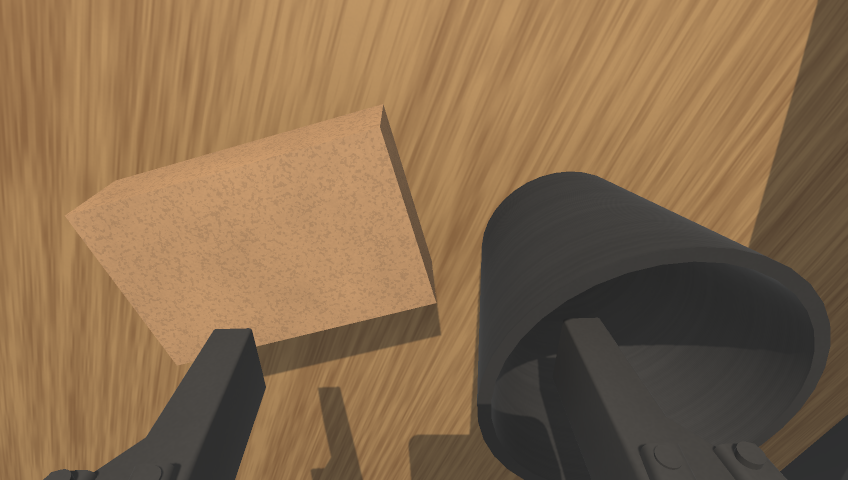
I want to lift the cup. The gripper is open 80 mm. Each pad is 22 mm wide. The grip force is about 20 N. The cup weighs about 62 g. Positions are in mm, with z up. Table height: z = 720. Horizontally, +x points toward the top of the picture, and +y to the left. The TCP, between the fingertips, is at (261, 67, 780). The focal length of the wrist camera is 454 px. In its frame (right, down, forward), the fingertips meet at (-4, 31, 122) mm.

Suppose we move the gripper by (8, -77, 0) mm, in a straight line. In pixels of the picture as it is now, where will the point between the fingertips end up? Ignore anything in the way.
(697, 323)

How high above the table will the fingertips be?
60 mm

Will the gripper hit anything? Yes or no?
Yes
